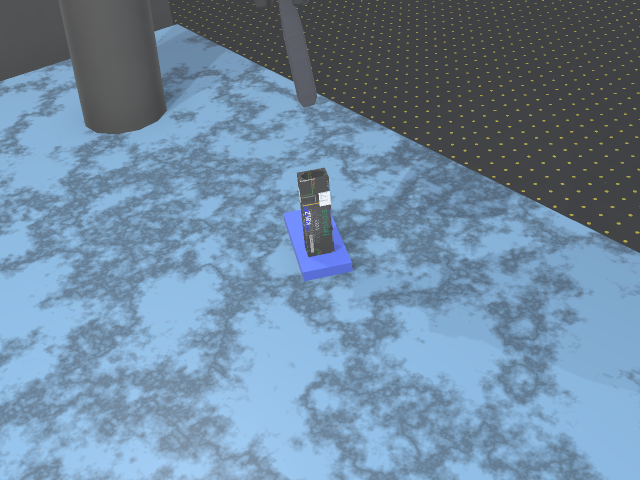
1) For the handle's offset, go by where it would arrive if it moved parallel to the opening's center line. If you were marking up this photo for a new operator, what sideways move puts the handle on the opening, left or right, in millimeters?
Left, 2 mm
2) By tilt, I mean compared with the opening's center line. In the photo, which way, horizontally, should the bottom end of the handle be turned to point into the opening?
Left
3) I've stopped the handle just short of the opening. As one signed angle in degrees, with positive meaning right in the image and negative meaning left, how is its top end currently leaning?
-7°
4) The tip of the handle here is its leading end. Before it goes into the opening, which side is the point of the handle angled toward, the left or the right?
It's angled toward the right.
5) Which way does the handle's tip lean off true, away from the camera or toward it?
Toward
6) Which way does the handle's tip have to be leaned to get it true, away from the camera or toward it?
Away
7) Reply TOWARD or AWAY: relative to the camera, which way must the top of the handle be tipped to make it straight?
TOWARD
